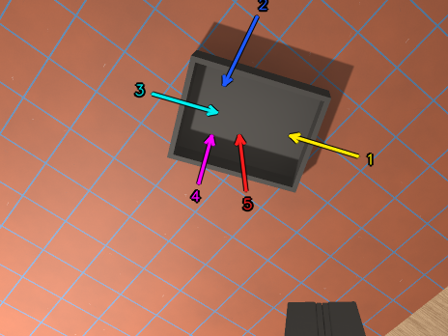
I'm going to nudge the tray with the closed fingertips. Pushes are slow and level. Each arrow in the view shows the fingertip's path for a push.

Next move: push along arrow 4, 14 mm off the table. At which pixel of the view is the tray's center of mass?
(248, 122)

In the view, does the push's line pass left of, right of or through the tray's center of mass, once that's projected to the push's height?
Left of it

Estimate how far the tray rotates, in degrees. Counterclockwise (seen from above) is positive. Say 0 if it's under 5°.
-15
